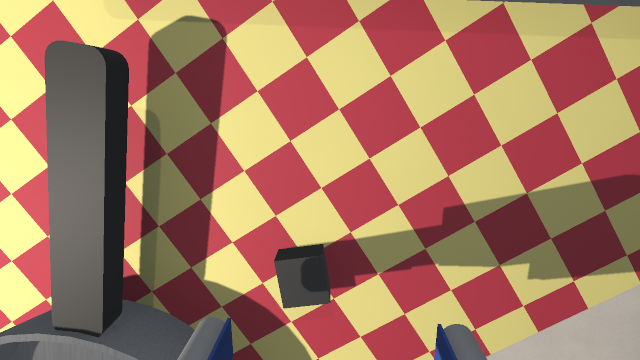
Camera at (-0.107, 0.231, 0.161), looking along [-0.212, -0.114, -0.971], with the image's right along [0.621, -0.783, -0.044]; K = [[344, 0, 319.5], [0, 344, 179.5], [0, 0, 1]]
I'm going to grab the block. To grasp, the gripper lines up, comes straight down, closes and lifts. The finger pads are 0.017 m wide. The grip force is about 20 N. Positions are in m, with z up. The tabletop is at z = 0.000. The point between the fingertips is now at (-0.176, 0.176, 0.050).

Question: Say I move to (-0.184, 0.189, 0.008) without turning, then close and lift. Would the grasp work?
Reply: Yes.

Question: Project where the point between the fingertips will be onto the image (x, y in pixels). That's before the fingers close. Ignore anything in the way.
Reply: (302, 277)

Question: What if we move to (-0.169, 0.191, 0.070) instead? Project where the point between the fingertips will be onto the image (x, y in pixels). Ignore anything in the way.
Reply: (311, 342)

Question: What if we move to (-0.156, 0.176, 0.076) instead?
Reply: (376, 356)

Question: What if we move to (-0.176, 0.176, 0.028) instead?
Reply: (333, 305)

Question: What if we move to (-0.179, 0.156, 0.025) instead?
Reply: (364, 331)
